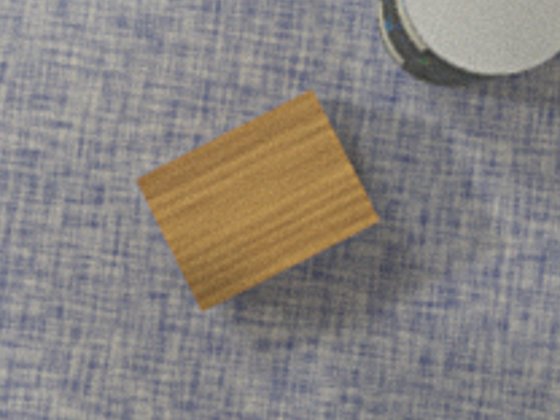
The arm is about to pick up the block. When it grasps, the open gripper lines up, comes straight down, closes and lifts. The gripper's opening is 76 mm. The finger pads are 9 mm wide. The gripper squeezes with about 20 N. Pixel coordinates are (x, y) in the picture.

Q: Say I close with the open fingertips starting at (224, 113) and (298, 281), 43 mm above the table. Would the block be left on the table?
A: No.
